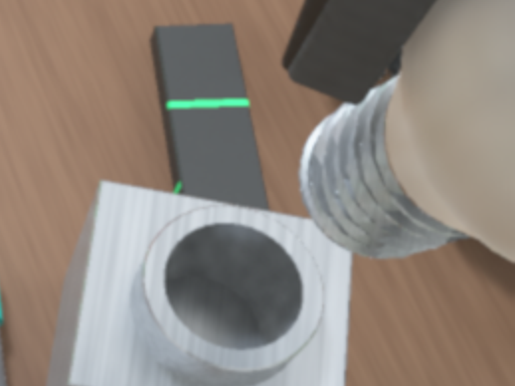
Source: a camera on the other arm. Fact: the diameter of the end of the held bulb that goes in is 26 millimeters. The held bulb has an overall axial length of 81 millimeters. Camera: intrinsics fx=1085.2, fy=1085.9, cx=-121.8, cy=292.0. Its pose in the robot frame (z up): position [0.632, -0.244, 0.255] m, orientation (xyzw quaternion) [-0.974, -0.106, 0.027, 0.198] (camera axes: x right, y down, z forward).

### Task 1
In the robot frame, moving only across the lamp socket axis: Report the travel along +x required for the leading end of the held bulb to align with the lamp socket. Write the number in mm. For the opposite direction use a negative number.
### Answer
-10.9
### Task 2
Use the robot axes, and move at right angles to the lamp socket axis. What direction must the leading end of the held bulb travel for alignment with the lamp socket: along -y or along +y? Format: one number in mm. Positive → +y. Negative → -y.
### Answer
-4.2
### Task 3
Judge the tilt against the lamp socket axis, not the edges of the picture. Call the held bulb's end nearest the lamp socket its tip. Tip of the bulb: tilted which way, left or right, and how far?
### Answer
6° to the left
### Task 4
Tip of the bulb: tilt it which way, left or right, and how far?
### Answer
6° to the right
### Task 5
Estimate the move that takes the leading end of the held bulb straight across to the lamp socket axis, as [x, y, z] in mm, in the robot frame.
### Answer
[-10.9, -4.2, 0.0]
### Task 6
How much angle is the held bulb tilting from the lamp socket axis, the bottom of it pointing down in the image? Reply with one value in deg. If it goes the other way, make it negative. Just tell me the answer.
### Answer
-16
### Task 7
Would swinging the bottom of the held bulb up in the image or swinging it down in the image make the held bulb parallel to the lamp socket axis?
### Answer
down
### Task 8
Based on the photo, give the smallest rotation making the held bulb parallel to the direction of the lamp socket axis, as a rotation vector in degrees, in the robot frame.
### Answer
[-14, -10, 0]
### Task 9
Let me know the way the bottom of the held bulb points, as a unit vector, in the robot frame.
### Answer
[-0.16, 0.24, -0.96]
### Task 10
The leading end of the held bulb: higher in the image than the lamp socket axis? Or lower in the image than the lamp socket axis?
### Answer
higher
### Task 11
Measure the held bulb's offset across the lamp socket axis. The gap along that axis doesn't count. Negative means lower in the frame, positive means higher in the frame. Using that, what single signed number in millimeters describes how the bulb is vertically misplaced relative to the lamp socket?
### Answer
+1.7 mm
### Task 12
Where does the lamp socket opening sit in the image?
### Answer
(233,284)
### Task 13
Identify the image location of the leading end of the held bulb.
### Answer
(371,181)
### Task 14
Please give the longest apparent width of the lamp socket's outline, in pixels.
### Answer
144
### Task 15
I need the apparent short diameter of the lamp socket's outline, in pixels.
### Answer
122
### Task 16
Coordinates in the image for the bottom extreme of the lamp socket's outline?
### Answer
(242,349)
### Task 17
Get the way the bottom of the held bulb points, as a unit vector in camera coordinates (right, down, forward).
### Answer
[-0.10, 0.12, 0.99]
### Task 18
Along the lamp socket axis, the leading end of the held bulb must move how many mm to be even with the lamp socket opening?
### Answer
37.2 mm
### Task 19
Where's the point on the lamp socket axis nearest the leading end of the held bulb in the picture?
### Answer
(301,191)
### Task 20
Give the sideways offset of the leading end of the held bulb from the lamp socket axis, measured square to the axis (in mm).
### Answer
11.6
